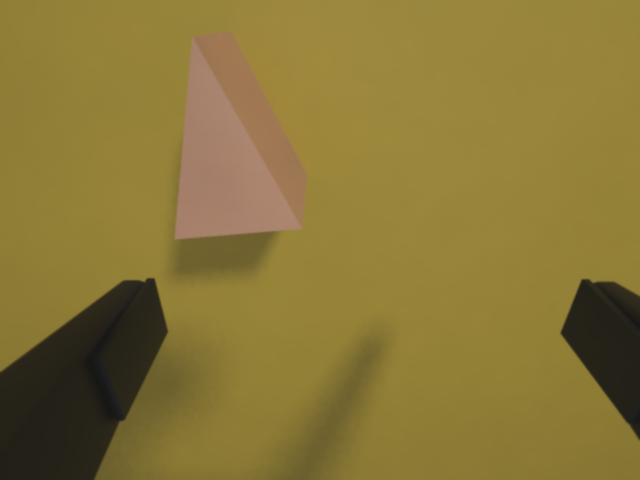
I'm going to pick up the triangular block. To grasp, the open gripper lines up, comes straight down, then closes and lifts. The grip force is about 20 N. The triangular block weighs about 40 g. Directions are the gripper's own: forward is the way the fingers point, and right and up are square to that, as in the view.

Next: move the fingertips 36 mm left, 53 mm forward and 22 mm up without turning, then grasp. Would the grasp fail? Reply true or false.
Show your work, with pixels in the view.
Open fingertips: [98, 149] and [392, 149]
Their height above the table: 20 mm
Way in: clear.
The fingers overlap it by 25 mm from their tips.
Width at the pads: 30 mm
Once gripped, the pads press on it about 20° from head-on.
Weight: about 40 g
Center of mass: [239, 154], 1 mm horizontally from the middle of where it's gripped
The pads can hold that.
Answer: false

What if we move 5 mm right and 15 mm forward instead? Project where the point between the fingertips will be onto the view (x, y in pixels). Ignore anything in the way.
[379, 271]

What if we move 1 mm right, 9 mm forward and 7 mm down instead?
[366, 305]
